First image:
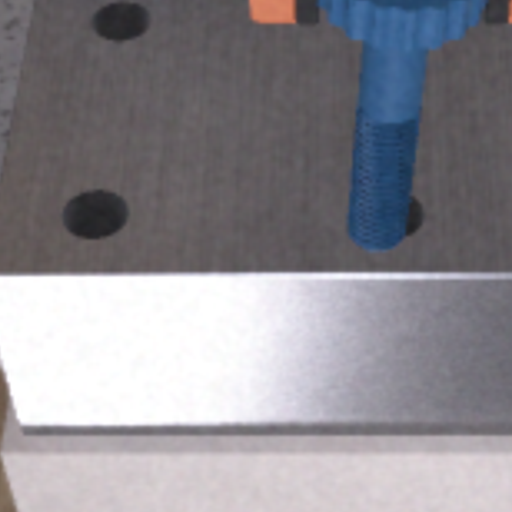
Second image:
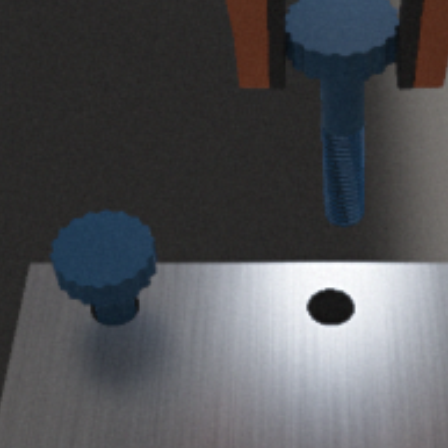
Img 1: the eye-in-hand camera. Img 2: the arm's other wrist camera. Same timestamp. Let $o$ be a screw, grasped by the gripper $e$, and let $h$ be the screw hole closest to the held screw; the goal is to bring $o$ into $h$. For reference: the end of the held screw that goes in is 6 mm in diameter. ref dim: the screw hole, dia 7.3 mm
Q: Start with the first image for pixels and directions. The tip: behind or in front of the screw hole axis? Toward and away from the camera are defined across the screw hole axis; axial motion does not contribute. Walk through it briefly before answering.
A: The first image: tip at (376, 230), screw hole at (391, 214)
The second image: tip at (344, 213), screw hole at (331, 306)
Let g be the gap along the axis, d the offset away from the first image's camera, and s the offset to the right in the first image
s ≈ -1.5 mm
In the first image it looks -1.7 mm out along the axis: 0.68 g + 0.73 d = -1.7
In the second image it looks 13.9 mm out along the axis: 0.62 g - 0.79 d - 0.01 s = 13.9
Solving: g = 8.9 mm, d = -10.6 mm
Answer: In front
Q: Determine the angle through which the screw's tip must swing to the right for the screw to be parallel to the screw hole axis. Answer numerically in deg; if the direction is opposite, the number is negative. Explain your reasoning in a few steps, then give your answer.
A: Tip at (376, 230)
20 mm back along its center line: (391, 82)
If it were straight, that would be at (381, 79)
The difference has a component of 10.7 px to the right
At about 11.18 px/mm, that's 10.7 / 11.18 = 1.0 mm
Its back end leans asin(1.0 / 20) = 3° that way, so its tip points to the left
Answer: 3
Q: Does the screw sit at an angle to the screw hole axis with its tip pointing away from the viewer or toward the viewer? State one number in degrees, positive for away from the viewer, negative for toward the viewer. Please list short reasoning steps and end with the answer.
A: If it were straight, the screw would be seen about 42° from end-on
It's seen about 42° from end-on
Its back end leans 42 - 42 = 0°
Answer: 0
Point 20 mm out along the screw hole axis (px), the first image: (397, 75)
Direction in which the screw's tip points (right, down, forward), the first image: [-0.05, 0.62, 0.78]
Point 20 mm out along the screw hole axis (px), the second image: (335, 214)
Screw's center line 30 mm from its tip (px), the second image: (342, 48)
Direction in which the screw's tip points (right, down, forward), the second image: [0.05, 0.65, 0.76]
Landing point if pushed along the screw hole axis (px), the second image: (342, 253)
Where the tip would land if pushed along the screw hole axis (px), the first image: (374, 288)
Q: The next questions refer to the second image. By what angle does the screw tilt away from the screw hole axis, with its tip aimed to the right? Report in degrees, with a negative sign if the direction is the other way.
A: 3
